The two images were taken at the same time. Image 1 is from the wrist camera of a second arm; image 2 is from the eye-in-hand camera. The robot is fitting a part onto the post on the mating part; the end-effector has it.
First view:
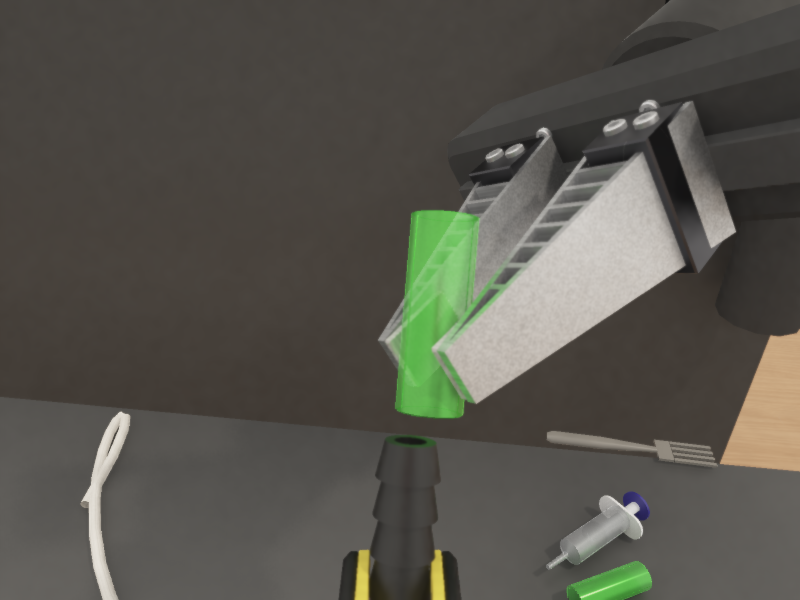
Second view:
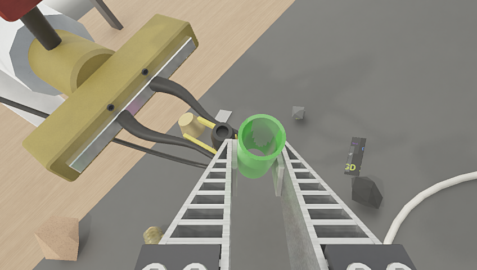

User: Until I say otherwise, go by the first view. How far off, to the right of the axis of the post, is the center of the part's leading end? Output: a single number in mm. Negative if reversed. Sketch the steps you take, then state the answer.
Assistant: Leading end at (429, 411), post at (410, 440)
Gap along the axis ≈ 1.9 mm
Pushed straight on, it lands at (428, 420)
Its miss has a component of 16.1 px to the right
Scale that way ≈ 4.86 px/mm
Offset = 16.1 / 4.86 = 3.3 mm
Final answer: 3.3

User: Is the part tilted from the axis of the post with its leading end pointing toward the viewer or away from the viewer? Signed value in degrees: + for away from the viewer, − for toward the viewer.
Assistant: -1

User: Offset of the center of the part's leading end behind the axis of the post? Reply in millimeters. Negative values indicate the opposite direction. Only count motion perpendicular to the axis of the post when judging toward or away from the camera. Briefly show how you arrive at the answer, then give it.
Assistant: The first view: leading end at (429, 411), post at (410, 440)
The second view: leading end at (253, 162), post at (222, 131)
Let g be the gap along the axis, d the offset away from the first view's camera, and s the offset to the right in the first view
s ≈ 3.3 mm
In the first view it looks 6.6 mm out along the axis: 0.97 g + 0.23 d = 6.6
In the second view it looks -16.0 mm out along the axis: 0.3 g - 0.68 d - 0.66 s = -16.0
Solving: g = 1.8 mm, d = 21.1 mm
Final answer: 21.1

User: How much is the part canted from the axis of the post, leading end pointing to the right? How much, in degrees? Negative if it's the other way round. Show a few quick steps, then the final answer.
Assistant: Leading end at (429, 411)
30 mm back along its center line: (440, 278)
If it were straight, that would be at (438, 278)
The difference has a component of 1.5 px to the right
At about 4.47 px/mm, that's 1.5 / 4.47 = 0.3 mm
Its tail end leans asin(0.3 / 30) = 1° that way, so its leading end points to the left
Final answer: -1

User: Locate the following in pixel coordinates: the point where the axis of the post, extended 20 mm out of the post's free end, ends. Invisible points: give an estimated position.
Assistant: (418, 334)

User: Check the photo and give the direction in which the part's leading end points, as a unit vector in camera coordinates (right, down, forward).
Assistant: [-0.08, 1.00, -0.01]

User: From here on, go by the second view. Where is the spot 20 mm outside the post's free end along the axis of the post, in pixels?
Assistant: (220, 117)

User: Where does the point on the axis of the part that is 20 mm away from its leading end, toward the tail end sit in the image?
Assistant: (256, 152)

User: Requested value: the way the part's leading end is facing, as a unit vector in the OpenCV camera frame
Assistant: [-0.01, 0.28, 0.96]

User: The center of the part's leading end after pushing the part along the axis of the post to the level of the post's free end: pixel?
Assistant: (252, 163)
